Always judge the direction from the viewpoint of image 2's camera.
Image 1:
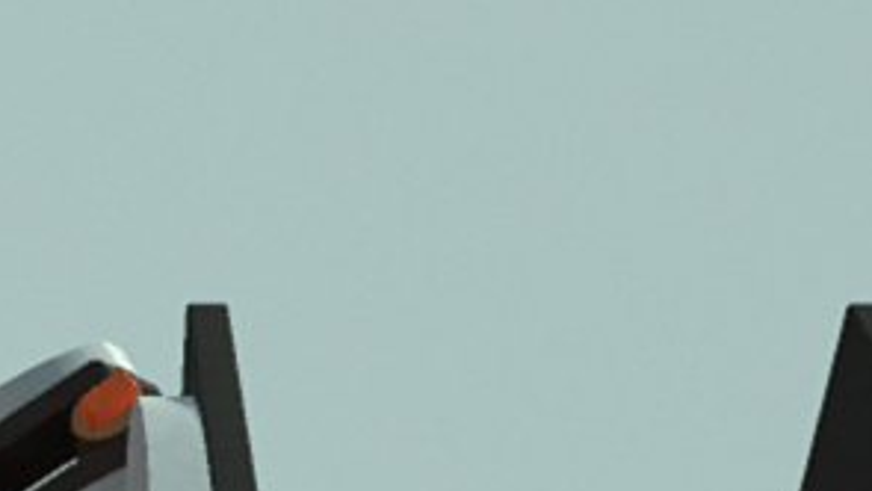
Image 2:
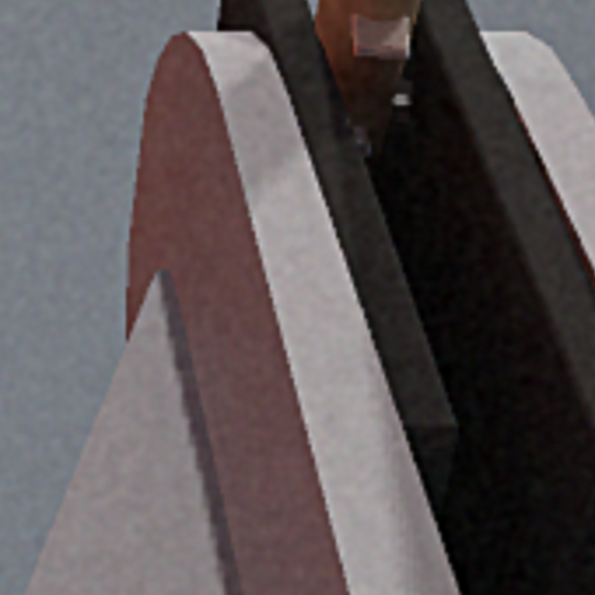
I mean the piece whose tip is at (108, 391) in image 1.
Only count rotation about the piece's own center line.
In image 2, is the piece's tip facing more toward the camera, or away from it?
Away
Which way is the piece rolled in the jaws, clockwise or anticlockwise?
Clockwise
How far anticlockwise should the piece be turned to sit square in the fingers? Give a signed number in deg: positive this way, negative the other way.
+5.6
